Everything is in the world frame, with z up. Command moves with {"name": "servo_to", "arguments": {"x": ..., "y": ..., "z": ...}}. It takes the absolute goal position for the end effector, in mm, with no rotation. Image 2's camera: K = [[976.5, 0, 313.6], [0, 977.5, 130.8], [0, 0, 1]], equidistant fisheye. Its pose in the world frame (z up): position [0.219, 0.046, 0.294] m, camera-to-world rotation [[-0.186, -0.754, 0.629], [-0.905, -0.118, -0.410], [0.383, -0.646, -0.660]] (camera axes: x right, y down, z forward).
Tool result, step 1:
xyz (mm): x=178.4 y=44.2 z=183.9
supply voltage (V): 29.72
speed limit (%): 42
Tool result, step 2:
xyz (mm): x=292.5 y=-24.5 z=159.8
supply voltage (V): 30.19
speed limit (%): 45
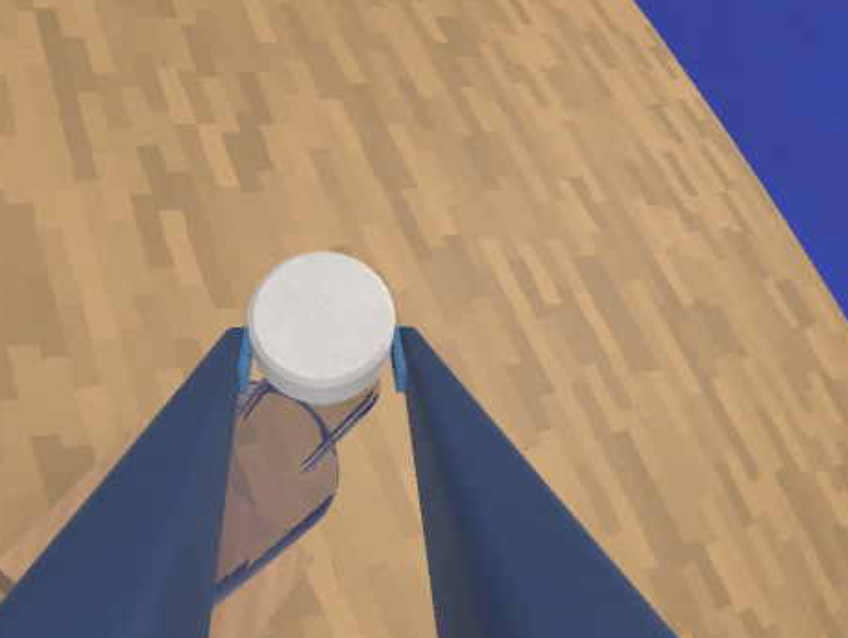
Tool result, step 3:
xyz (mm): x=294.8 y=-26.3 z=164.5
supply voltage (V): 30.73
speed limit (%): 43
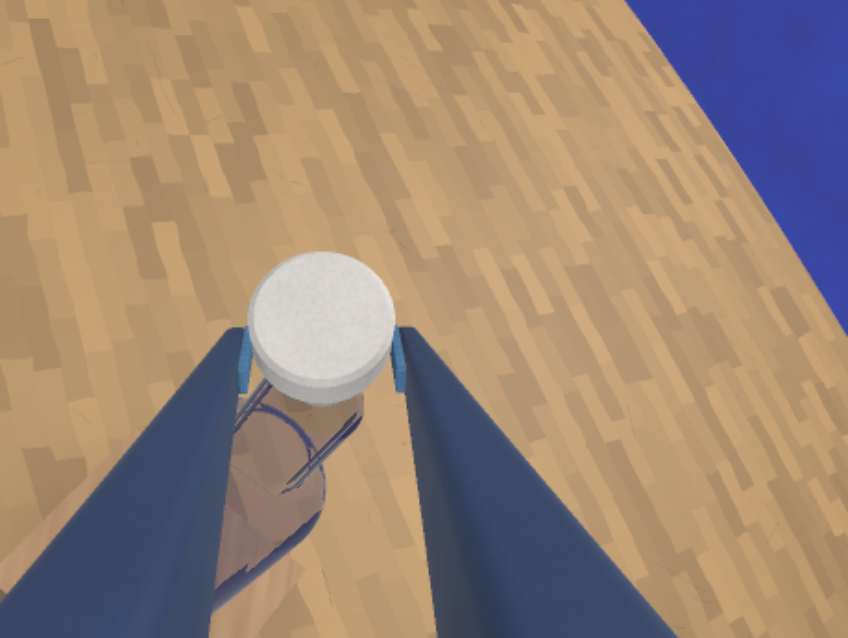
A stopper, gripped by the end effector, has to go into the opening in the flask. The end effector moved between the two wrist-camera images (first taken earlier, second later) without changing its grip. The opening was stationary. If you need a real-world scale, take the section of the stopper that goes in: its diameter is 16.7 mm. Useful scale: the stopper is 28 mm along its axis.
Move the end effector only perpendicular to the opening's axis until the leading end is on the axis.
{"name": "servo_to", "arguments": {"x": 295.0, "y": -29.2, "z": 164.5}}
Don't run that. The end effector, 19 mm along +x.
{"name": "servo_to", "arguments": {"x": 313.8, "y": -26.3, "z": 164.5}}
